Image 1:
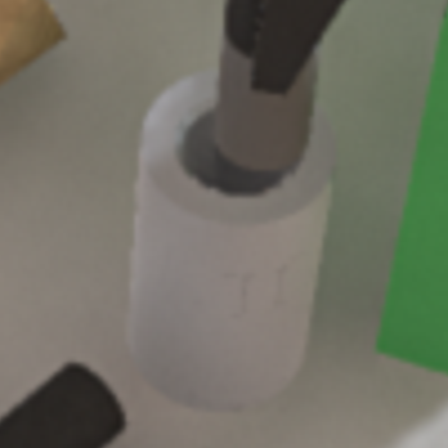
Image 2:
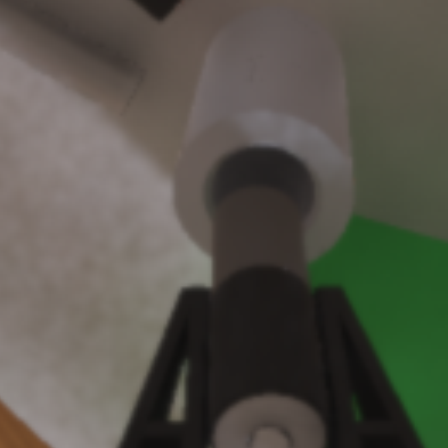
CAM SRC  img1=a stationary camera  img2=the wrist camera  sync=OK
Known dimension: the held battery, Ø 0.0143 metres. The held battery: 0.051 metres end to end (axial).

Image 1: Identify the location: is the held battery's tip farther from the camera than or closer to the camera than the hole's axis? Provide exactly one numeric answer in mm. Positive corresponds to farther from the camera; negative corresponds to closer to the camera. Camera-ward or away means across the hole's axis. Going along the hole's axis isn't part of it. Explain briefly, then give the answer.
Image 1: tip at (261, 135), hole at (238, 145)
Image 2: tip at (257, 224), hole at (262, 196)
Let g be the gap along the axis, d the offset away from image 1's camera, and s the offset to the right in image 1
s ≈ 3.2 mm
In image 1 it looks 1.7 mm out along the axis: 0.59 g + 0.8 d - 0.01 s = 1.7
In image 2 it looks -0.5 mm across the axis (right is positive): 1.0 d + 0.01 s = -0.5
Solving: g = 3.7 mm, d = -0.5 mm
Answer: -0.5
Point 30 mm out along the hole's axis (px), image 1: (253, 19)
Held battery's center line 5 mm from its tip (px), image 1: (263, 113)
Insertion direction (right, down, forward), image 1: [-0.02, 0.58, 0.81]
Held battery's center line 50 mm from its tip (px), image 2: (269, 438)
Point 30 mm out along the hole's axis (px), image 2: (253, 301)
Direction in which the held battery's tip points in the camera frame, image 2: [-0.02, -0.55, 0.84]
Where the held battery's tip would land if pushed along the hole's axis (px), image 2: (258, 213)
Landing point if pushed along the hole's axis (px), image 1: (259, 150)
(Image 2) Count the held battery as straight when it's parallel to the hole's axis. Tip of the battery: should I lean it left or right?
Right.
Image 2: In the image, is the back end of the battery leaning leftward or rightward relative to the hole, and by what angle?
Rightward, 4°
